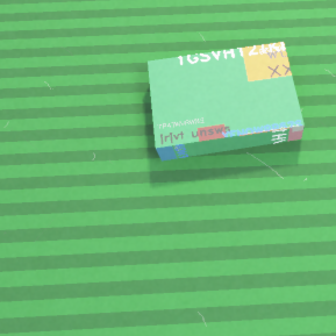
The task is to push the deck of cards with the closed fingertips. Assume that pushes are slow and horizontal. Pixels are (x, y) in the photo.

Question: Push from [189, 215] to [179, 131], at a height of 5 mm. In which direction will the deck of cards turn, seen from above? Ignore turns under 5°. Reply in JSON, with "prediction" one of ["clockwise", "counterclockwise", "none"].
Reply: {"prediction": "clockwise"}
